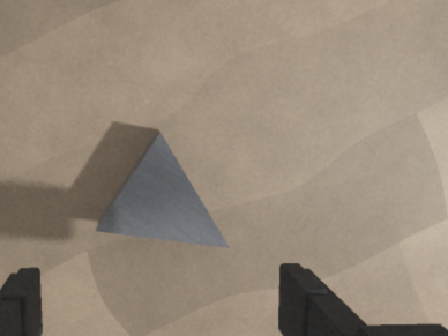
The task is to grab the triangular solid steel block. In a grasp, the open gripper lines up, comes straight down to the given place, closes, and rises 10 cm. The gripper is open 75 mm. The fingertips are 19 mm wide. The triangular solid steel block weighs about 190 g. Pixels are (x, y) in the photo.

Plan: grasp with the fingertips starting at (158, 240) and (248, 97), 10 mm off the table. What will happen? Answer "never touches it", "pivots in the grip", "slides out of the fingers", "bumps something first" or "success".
bumps something first
